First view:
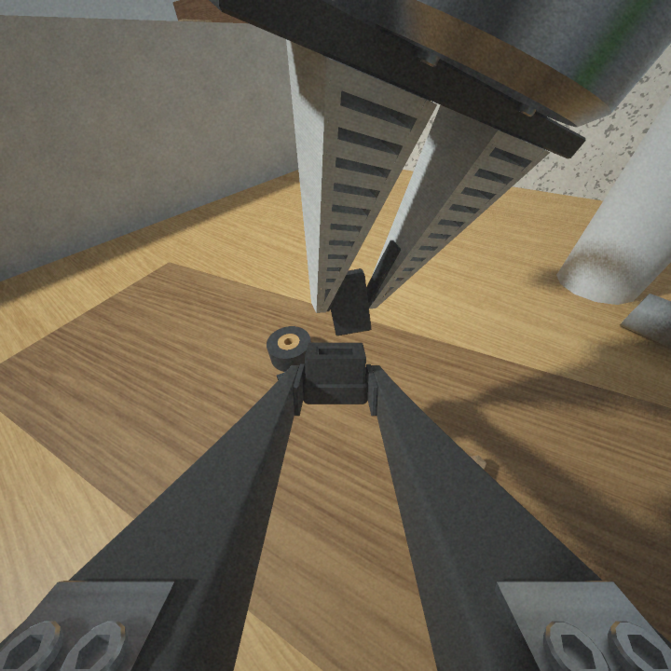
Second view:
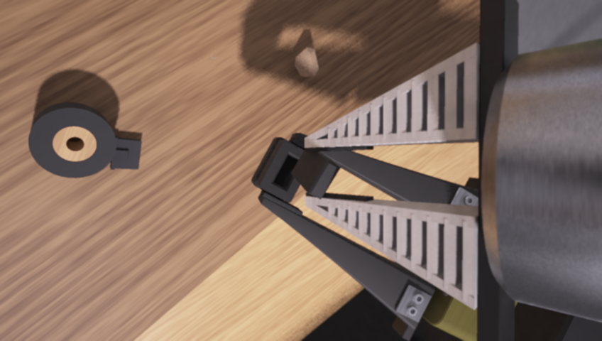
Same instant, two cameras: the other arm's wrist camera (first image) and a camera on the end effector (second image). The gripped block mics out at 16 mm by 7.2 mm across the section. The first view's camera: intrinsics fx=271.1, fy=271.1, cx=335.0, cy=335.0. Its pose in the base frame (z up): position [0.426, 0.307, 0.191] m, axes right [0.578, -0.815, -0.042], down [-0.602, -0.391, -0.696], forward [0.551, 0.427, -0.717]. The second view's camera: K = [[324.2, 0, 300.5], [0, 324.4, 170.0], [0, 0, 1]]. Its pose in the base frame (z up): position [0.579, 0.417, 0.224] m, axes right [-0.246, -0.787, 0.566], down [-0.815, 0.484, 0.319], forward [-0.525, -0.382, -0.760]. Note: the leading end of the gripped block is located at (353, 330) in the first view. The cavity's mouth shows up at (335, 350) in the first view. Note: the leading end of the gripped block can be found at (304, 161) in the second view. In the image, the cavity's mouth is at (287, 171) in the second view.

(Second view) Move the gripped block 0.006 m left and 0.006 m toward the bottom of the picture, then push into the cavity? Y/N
No. Tilt the gripped block's back end 2.8° left and 13.0° toward the top of the picture, pivoting on its tip. Then make that move, and guide it straight in.
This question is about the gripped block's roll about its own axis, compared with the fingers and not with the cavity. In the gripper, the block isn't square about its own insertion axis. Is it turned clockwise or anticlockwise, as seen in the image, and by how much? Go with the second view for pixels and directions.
clockwise, 26.9°
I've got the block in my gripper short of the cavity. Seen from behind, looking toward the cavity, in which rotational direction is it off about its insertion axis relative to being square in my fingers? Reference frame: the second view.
Clockwise
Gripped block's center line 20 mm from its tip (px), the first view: (346, 289)
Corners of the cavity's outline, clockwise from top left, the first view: (318, 346), (352, 346), (353, 353), (317, 353)
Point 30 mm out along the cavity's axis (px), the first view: (335, 287)
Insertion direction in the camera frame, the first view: [0.00, 0.93, 0.37]
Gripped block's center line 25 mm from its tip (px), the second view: (323, 179)
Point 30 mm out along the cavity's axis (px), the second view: (303, 178)
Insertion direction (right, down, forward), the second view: [-0.26, -0.10, 0.96]
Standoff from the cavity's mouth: 0.011 m
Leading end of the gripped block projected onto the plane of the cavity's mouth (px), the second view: (298, 160)
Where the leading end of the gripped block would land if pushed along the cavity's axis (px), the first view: (352, 352)
